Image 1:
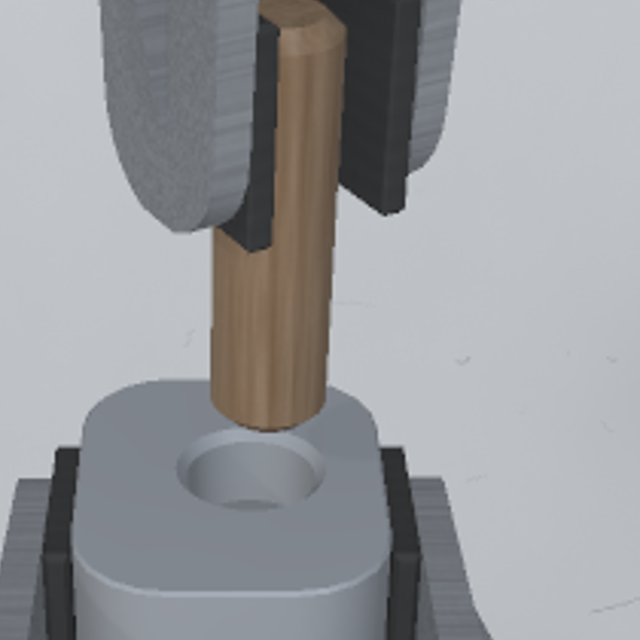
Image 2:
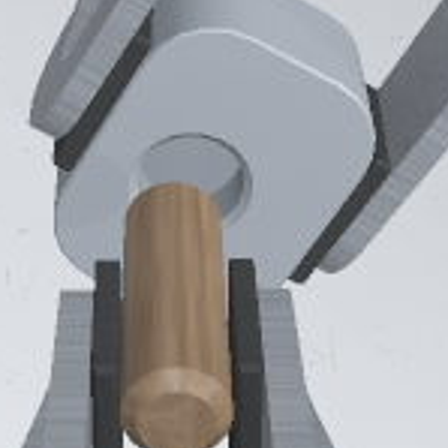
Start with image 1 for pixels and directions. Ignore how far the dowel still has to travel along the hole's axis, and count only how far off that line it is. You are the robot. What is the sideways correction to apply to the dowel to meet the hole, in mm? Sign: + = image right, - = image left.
-1 mm
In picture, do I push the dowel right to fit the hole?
No
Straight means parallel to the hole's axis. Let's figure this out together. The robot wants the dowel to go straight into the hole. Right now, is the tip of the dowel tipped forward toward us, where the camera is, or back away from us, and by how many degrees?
Back away from us, 2 degrees.
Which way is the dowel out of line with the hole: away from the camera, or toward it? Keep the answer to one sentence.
It is out of line away from the camera.
